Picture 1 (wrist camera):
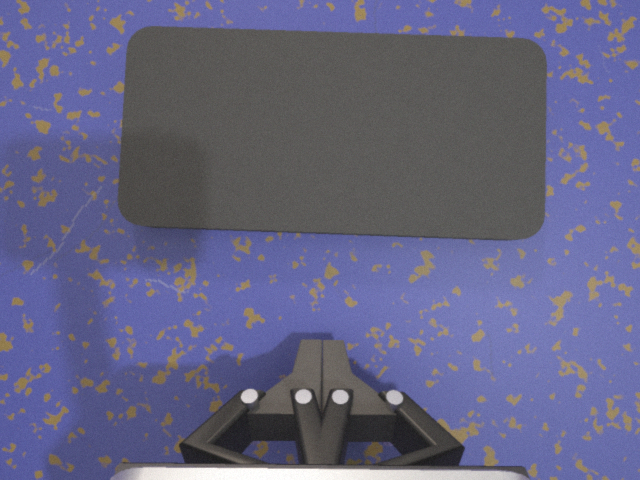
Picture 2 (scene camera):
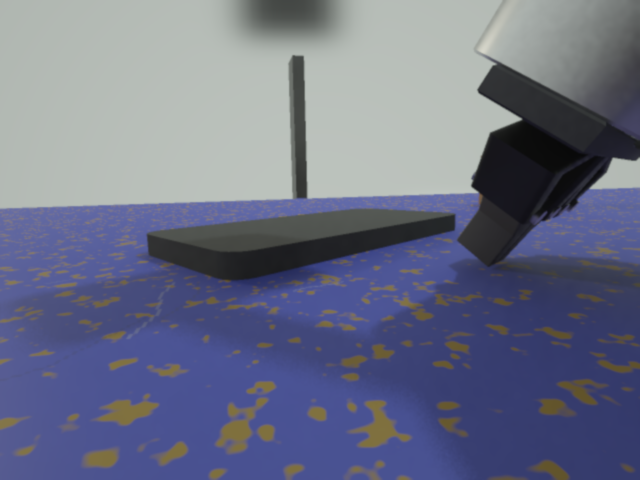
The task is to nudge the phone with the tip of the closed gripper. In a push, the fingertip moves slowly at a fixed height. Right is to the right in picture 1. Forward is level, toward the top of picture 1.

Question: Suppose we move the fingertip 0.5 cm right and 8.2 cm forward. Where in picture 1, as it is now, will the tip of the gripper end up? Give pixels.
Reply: [335, 117]

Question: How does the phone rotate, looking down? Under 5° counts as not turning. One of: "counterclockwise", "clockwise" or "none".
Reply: none

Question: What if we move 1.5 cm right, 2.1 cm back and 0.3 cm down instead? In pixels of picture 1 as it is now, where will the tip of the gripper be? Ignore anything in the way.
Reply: [364, 414]

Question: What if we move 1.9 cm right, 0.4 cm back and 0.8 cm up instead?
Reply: [382, 372]
